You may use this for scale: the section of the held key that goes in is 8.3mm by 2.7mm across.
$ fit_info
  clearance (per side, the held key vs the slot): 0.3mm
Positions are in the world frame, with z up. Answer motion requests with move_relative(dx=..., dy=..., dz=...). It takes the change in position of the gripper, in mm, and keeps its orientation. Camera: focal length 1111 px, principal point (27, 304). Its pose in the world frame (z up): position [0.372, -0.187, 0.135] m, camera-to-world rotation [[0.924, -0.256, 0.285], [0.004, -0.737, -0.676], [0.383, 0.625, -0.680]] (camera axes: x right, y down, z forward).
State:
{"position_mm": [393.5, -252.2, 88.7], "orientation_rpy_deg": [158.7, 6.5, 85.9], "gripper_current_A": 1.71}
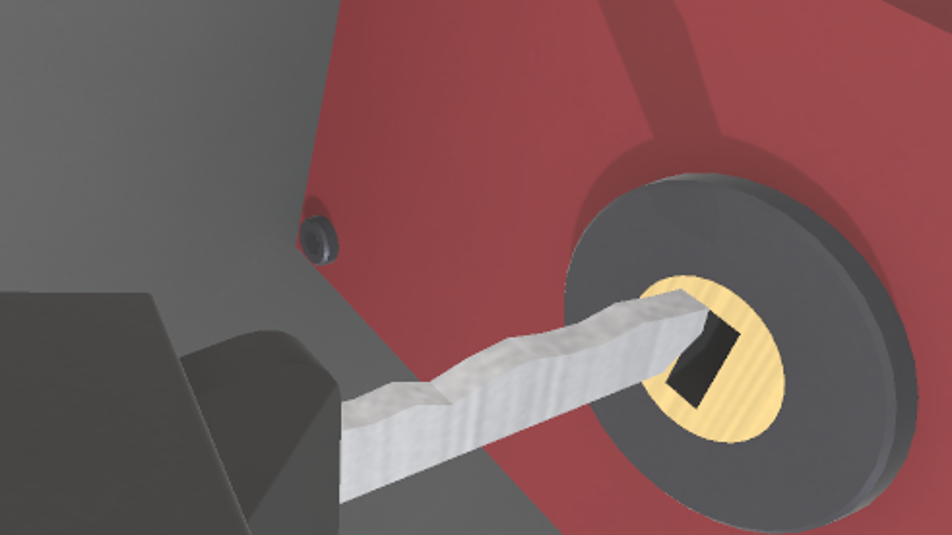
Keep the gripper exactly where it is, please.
move_relative(dx=0.0, dy=0.0, dz=0.0)

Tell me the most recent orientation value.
[158.7, 6.5, 85.9]
